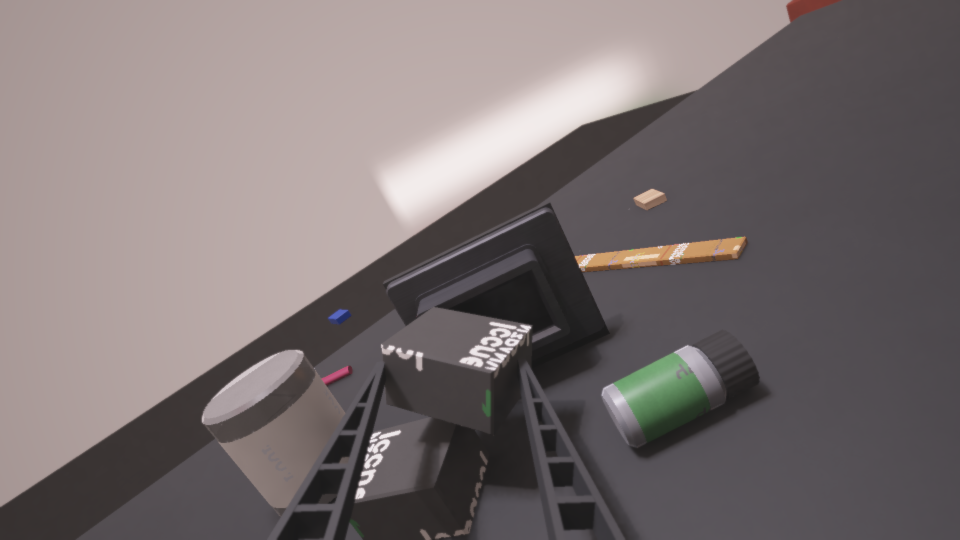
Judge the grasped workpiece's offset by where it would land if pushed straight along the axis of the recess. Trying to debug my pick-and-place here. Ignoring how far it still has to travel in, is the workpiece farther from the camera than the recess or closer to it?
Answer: Farther

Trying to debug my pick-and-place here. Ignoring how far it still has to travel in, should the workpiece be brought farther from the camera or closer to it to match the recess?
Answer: Closer

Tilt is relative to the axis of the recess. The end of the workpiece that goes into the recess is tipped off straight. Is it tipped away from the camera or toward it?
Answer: away

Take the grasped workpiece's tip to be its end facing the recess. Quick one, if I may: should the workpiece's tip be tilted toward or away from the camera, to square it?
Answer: Toward

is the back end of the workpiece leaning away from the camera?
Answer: no

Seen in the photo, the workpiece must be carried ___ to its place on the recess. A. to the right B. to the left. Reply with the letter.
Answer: A

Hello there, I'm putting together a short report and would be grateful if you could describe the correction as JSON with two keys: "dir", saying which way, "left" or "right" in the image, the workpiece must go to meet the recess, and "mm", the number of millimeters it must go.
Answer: {"dir": "right", "mm": 6}

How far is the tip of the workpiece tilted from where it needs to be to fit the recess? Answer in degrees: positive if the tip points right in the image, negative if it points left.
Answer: +26.9°

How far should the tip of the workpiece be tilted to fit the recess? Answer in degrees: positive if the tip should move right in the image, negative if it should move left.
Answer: -26.9°

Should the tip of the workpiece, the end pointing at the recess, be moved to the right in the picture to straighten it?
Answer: No

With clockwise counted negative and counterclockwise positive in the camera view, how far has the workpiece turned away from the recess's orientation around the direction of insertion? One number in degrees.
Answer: -26.0°
